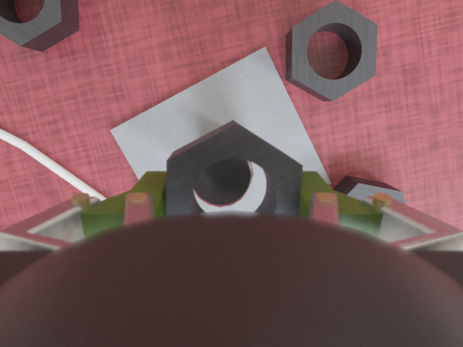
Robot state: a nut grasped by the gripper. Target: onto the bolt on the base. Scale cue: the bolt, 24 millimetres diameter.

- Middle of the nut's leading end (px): (229, 185)
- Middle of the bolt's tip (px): (220, 176)
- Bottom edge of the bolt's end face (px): (220, 205)
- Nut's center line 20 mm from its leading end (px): (233, 201)
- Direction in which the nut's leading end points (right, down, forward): [-0.06, -0.19, 0.98]
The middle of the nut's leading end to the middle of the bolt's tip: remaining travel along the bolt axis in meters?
Unclear when looking along the axis: probably 0.0030 to 0.0180 m. A look from the side would help.
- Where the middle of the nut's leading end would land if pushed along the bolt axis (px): (230, 181)
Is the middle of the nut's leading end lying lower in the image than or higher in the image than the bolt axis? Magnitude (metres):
Lower, 0.0019 m
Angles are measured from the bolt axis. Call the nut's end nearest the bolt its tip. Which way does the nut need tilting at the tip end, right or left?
Right
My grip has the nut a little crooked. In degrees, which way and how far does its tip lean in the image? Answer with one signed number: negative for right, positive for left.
3.3°
